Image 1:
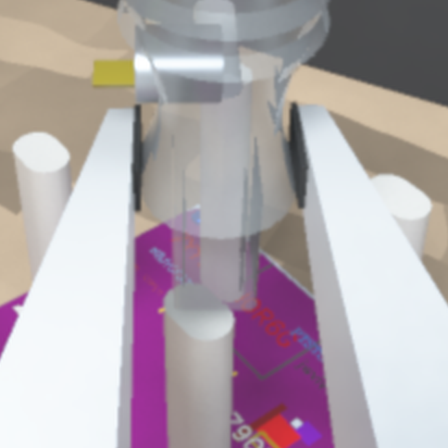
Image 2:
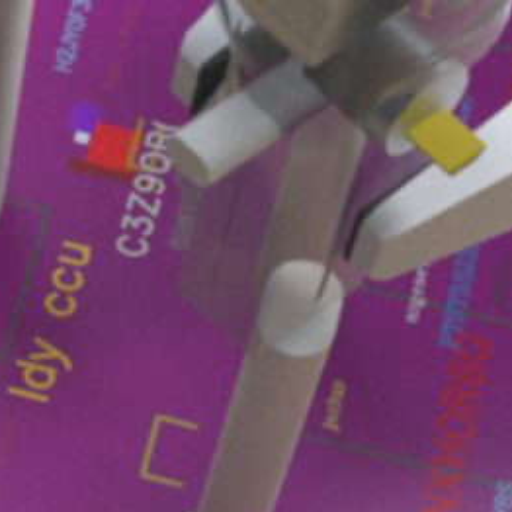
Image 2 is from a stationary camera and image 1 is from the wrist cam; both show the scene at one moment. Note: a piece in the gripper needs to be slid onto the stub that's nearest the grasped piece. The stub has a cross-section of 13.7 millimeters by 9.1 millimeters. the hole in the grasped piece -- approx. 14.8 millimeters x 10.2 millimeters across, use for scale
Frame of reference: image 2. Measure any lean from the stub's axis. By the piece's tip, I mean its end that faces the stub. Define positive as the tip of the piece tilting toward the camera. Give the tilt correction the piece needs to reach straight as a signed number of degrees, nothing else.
-2

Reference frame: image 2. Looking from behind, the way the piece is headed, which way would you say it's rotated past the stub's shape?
Clockwise.

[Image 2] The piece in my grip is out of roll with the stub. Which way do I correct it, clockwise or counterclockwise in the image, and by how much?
Counterclockwise, by 35°.

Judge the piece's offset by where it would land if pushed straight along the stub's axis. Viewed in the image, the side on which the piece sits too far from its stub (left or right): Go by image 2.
Left

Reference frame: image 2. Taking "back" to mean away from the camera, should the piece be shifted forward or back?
back

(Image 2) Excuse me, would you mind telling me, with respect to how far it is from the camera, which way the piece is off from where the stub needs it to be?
Too near the camera

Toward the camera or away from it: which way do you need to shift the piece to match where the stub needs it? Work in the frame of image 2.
Away
